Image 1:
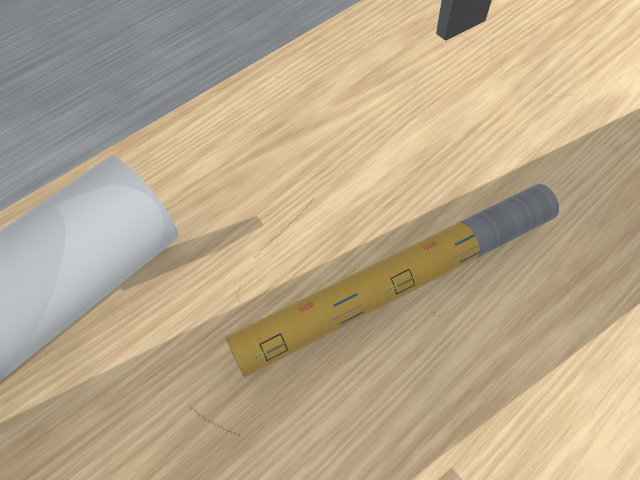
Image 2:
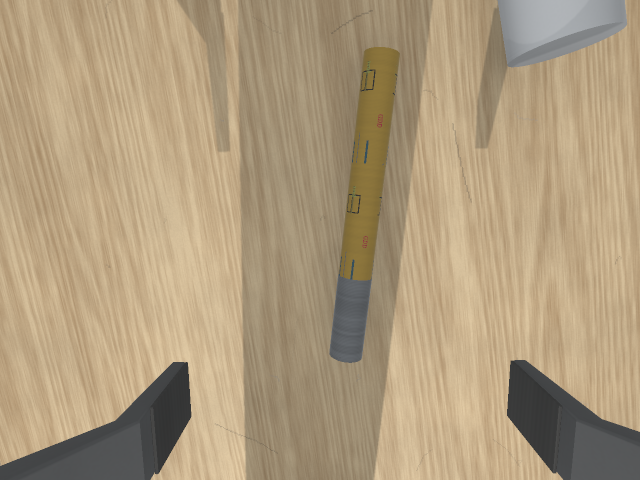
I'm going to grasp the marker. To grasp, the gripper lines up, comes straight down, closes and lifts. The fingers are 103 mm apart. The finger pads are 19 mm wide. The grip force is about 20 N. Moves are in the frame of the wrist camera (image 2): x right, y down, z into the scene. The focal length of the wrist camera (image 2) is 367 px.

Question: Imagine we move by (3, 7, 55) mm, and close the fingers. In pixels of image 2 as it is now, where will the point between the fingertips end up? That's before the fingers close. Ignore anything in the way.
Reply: (346, 355)

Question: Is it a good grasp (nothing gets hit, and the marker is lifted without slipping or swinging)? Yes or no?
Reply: No

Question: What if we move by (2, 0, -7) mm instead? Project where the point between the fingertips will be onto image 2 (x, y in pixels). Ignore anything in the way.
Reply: (358, 398)

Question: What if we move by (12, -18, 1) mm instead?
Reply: (386, 331)

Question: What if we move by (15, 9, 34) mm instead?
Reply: (377, 378)
